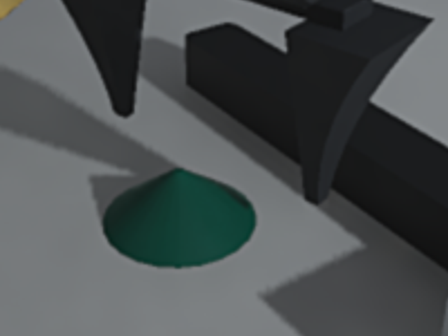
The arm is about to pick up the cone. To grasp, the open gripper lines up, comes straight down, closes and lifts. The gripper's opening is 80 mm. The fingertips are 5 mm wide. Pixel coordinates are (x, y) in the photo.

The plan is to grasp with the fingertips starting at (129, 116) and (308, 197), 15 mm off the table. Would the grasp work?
No
